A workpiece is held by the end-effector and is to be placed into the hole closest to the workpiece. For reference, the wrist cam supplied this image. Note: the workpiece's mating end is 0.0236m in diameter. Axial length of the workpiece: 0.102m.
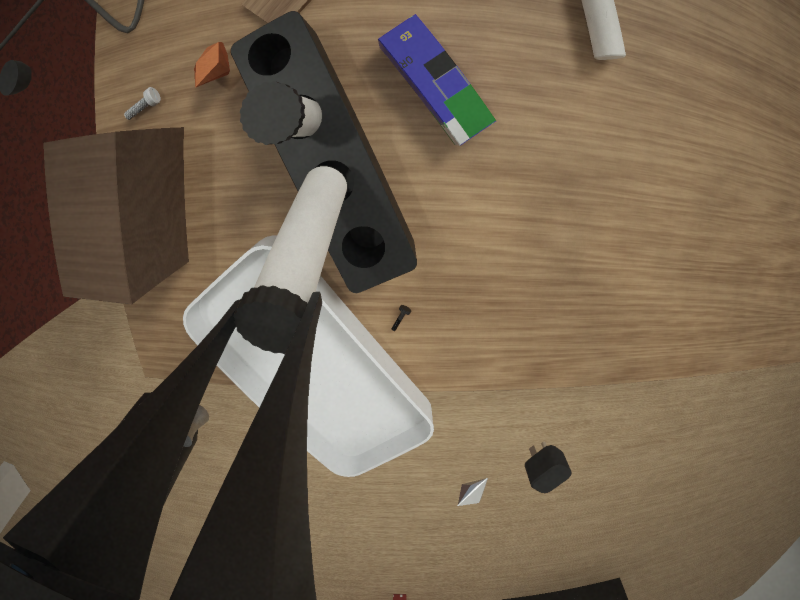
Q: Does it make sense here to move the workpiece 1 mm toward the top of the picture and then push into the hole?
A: No. That move goes the wrong way. Tilt the workpiece's back end 4 degrees to the right and 22 degrees toward the top of the picture, pivoting on its tip. Move the workpiece 1 mm toward the bottom of the picture. Then push it straight in.
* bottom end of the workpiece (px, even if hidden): (326, 184)
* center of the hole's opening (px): (331, 182)
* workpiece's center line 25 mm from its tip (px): (315, 209)
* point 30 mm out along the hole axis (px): (322, 189)
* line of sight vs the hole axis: 12 degrees
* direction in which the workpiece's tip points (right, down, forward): [0.06, -0.72, 0.69]
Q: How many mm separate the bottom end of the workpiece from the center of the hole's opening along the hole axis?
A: Unclear when looking along the axis: about 13 to 38 mm. A side view would help.
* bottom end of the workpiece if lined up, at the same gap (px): (326, 186)
